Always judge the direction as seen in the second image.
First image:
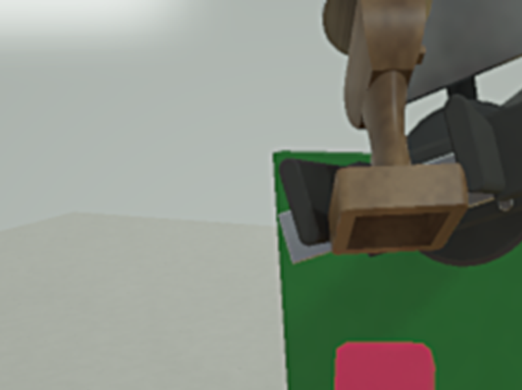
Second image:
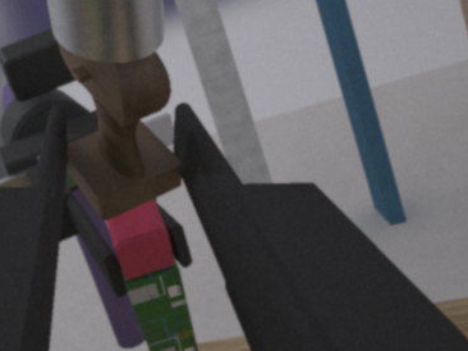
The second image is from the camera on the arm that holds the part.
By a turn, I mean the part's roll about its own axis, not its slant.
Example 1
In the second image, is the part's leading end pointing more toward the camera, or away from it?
away
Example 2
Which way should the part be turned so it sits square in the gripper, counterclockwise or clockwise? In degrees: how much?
26 deg clockwise
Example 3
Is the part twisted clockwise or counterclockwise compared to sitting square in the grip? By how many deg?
26 deg counterclockwise
